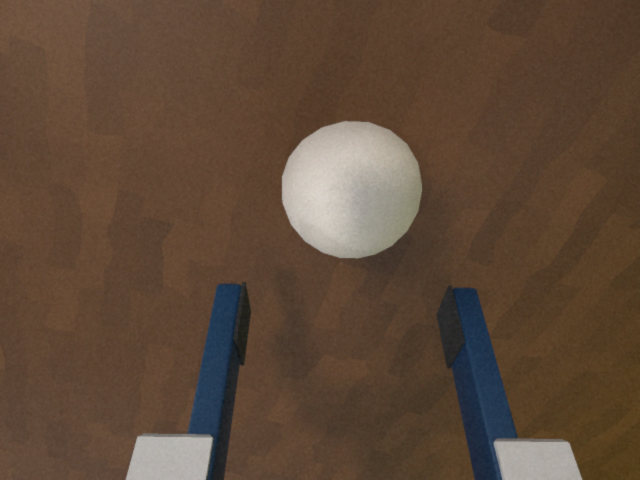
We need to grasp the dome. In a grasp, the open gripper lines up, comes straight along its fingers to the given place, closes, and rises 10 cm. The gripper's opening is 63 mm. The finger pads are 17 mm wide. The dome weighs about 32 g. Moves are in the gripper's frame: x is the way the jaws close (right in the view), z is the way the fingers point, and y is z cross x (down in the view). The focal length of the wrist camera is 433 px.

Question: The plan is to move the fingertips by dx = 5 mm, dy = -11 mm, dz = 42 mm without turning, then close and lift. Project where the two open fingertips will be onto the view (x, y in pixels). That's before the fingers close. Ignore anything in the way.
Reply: (272, 187) and (442, 190)

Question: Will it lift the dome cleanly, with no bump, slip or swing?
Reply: No

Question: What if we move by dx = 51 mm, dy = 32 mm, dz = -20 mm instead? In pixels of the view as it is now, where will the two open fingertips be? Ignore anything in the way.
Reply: (398, 398) and (576, 401)

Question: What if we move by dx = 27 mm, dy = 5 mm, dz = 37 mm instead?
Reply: (329, 227) and (489, 229)

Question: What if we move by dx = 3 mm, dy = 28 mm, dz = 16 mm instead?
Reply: (269, 303) and (427, 306)

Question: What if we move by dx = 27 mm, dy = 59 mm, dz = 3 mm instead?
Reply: (327, 369) and (472, 372)

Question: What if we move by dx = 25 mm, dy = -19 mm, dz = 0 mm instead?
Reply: (327, 262) and (541, 265)

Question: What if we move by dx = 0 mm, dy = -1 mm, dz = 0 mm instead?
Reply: (248, 294) and (442, 297)

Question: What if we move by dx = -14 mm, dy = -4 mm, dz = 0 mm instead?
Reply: (204, 289) and (401, 293)
